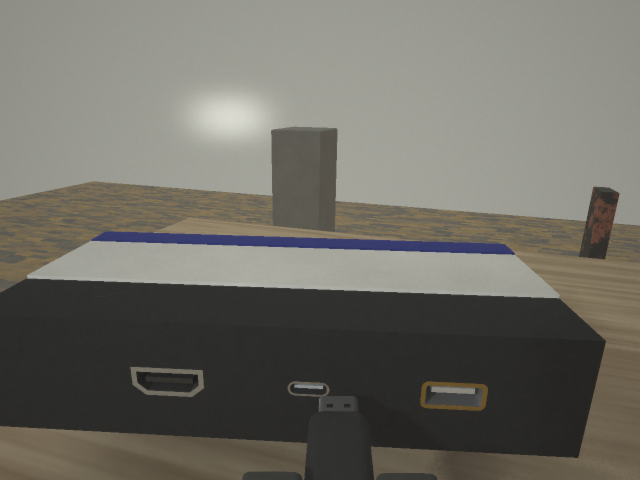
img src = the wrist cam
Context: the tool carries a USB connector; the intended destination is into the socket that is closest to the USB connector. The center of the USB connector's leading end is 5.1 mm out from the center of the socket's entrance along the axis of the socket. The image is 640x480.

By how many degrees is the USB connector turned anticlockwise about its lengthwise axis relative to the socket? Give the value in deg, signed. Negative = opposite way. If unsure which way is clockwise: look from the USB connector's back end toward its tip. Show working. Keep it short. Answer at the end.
Across its tip, its midline runs from (319, 399) to (357, 399)
Matched to the socket, that would run from (319, 399) to (357, 400)
So it's rolled about 2° anticlockwise
Answer: +2
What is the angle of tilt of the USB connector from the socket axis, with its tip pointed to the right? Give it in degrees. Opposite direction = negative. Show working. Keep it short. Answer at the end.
Tip at (338, 399)
10 mm back along its center line: (338, 434)
If it were straight, that would be at (337, 433)
The difference has a component of 1.3 px to the right
At about 5.18 px/mm, that's 1.3 / 5.18 = 0.3 mm
Its back end leans asin(0.3 / 10) = 2° that way, so its tip points to the left
Answer: -2
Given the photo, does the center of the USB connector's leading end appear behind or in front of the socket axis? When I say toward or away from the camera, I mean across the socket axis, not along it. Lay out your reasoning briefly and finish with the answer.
Tip at (338, 399), socket at (308, 389)
Gap along the axis ≈ 5.1 mm
Pushed straight in, it lands at (338, 385)
Its miss has a component of 6.5 px toward the viewer
Scale that way ≈ 3.76 px/mm
Offset = 6.5 / 3.76 = 1.7 mm
Answer: In front
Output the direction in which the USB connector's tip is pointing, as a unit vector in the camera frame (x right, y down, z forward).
[0.03, -0.33, 0.94]
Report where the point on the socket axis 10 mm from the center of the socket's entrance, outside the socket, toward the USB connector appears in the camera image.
(304, 419)
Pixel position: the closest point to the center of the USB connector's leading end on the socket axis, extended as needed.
(306, 403)
